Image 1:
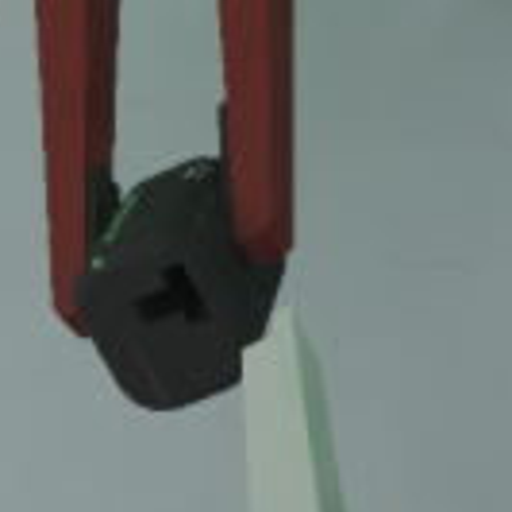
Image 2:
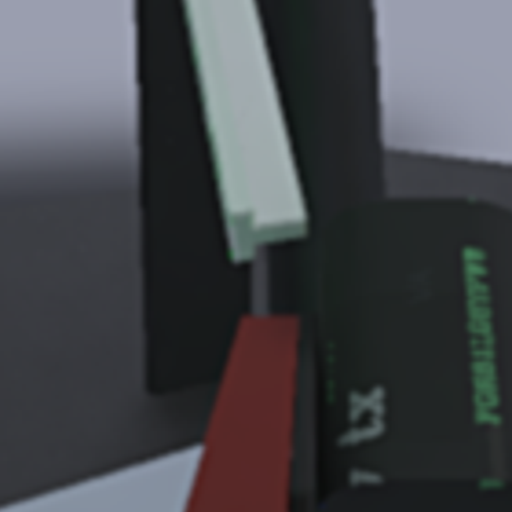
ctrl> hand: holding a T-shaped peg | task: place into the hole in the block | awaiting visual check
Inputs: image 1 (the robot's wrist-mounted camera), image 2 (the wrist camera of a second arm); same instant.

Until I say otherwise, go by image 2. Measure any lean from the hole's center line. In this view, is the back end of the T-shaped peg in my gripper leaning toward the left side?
Yes
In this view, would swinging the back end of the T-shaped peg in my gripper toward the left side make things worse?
Yes
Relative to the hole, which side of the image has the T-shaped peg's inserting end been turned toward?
Right
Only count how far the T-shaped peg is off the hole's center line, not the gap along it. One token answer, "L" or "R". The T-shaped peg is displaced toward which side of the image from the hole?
L
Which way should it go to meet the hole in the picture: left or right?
Right
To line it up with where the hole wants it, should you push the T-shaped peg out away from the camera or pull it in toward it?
Pull in
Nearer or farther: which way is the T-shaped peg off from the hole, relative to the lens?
Farther
